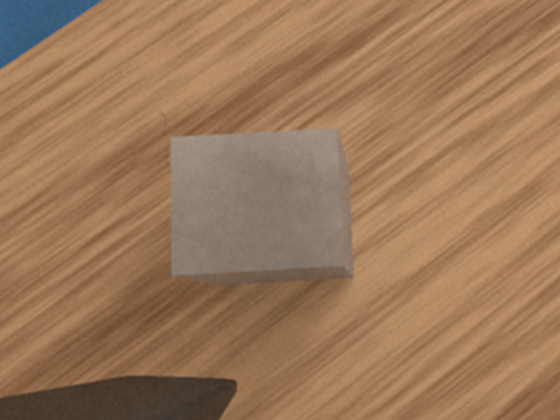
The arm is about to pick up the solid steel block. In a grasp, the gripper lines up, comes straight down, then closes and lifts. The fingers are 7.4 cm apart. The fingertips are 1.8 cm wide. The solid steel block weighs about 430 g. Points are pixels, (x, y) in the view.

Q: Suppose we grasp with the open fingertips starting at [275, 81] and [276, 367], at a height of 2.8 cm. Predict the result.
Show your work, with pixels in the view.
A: Way in: clear.
The fingers overlap it by 1.3 cm from their tips.
Width at the pads: 3.3 cm
Once gripped, the pads press on it head-on.
Weight: about 430 g
Center of mass: [271, 214], 0.2 cm horizontally from the middle of where it's gripped
The pads can hold that.
Answer: It's held firmly, and lifts cleanly.
